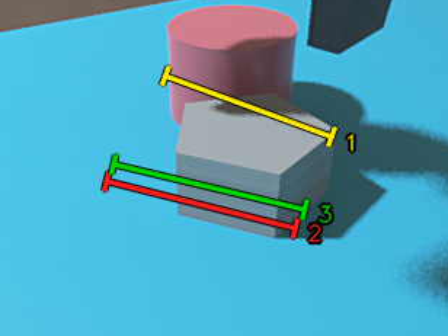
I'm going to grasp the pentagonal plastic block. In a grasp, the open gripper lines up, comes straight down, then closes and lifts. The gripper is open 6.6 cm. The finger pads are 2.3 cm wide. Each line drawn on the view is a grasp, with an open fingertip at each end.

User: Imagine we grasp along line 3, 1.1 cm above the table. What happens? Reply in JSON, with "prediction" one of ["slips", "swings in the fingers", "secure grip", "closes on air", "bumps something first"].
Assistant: {"prediction": "secure grip"}
